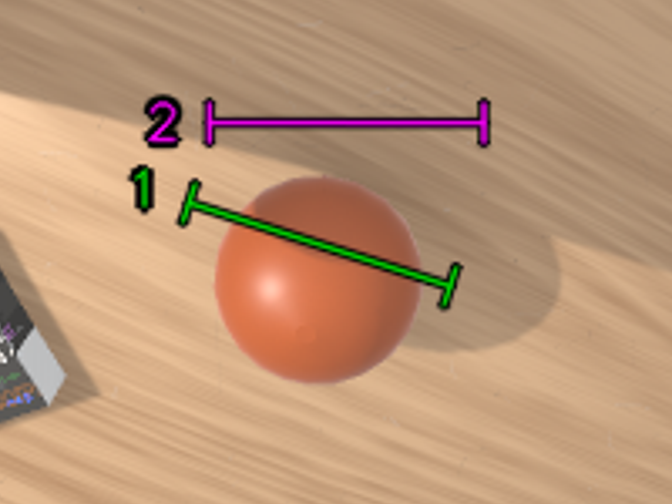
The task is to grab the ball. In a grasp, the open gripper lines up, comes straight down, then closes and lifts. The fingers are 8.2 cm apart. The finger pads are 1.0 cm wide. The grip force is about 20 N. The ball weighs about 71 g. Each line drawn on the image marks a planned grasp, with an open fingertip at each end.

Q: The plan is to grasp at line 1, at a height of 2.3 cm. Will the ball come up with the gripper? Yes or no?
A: Yes
